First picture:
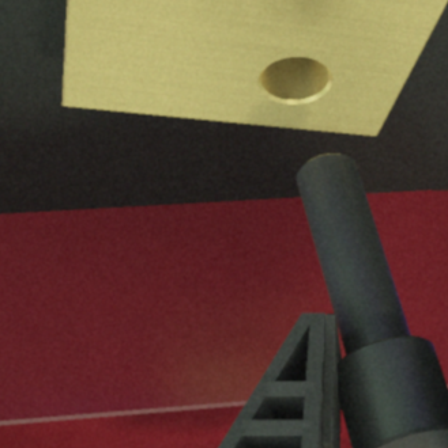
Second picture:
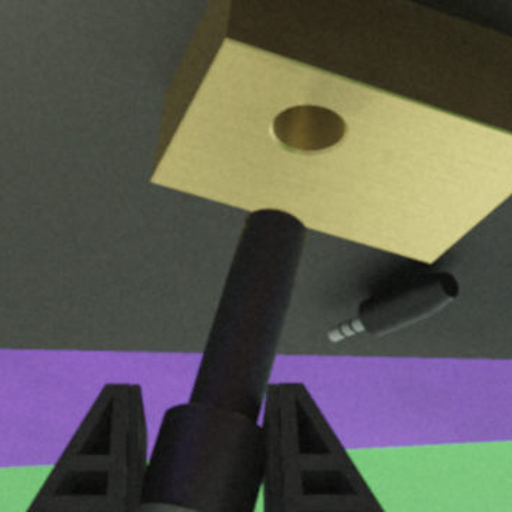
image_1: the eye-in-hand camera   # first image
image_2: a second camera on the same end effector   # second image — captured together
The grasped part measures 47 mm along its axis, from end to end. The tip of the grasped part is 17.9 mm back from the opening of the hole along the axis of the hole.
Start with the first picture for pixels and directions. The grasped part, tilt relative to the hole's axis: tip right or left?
left

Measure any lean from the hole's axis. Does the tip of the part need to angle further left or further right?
Further right

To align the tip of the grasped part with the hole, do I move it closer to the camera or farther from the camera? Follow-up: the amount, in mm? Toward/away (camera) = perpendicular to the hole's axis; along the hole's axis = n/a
0 mm

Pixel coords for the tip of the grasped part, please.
[325, 169]

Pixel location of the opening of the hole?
[295, 81]

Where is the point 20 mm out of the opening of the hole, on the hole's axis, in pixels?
[304, 183]

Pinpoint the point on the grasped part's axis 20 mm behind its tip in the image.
[358, 278]

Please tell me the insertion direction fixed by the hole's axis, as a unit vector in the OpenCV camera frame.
[-0.11, -0.88, 0.47]

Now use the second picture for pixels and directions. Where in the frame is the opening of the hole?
[308, 131]

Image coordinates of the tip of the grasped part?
[277, 224]

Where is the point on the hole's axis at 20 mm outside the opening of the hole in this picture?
[299, 239]

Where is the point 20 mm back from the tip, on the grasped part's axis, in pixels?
[243, 342]

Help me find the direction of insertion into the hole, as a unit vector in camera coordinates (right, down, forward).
[0.12, -0.88, 0.46]

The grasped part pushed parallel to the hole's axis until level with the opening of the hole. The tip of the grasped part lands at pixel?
[286, 129]

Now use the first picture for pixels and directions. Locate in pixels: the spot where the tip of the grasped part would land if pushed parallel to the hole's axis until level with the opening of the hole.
[316, 79]

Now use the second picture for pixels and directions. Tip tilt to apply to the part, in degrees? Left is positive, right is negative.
+9°
